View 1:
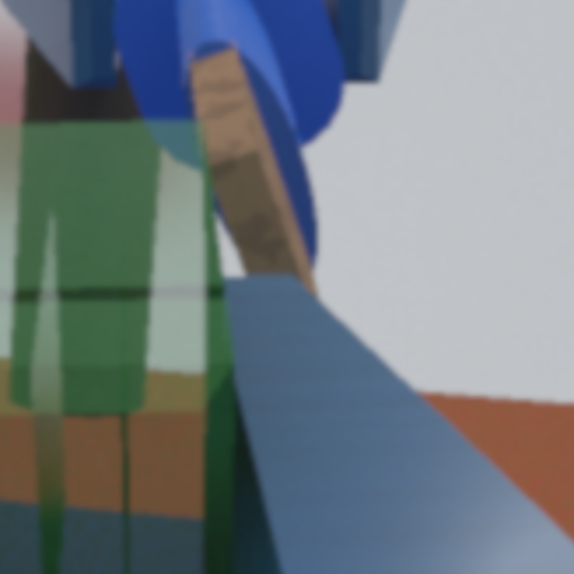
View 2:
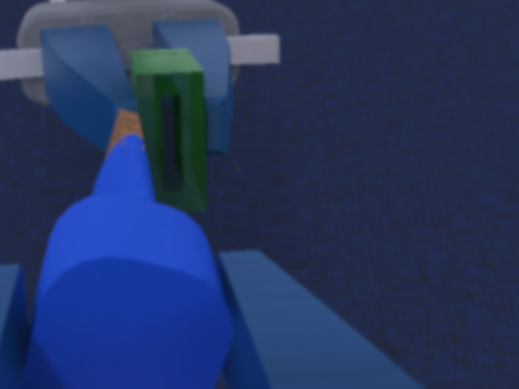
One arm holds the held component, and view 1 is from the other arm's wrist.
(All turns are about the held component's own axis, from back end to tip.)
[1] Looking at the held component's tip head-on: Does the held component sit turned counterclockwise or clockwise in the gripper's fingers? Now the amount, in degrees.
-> counterclockwise, 19°
